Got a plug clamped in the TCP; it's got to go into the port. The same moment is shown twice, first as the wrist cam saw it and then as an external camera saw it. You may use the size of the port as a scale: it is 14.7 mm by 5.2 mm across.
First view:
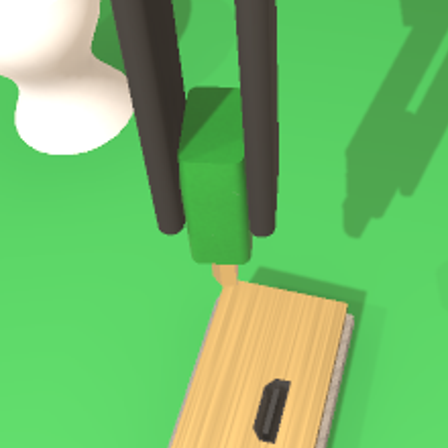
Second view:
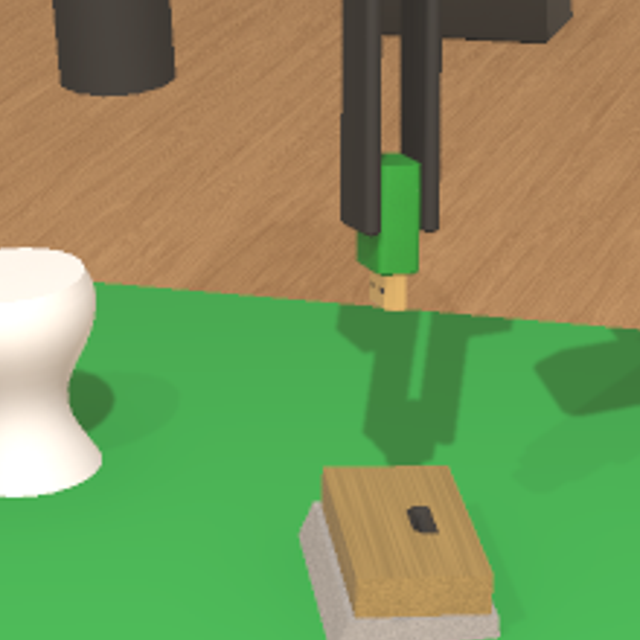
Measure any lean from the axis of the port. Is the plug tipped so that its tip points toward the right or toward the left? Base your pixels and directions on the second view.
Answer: Its tip points toward the right.
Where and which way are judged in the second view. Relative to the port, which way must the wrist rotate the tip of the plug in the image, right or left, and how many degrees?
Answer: Left, 2 degrees
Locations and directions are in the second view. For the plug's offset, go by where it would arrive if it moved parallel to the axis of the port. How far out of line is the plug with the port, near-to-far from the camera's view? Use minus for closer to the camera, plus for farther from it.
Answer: +10.2 mm
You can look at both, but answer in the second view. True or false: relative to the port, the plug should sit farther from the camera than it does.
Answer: False
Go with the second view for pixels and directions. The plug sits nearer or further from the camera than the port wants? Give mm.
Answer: Further, 10.2 mm.
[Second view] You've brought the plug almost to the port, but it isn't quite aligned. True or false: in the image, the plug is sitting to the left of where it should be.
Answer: True
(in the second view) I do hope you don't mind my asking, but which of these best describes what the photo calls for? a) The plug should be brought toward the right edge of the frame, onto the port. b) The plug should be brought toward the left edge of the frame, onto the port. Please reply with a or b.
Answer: a
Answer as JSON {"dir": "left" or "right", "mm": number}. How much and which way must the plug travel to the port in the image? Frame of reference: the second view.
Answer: {"dir": "right", "mm": 11.6}
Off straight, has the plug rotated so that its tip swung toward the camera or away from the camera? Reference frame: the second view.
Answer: Toward the camera
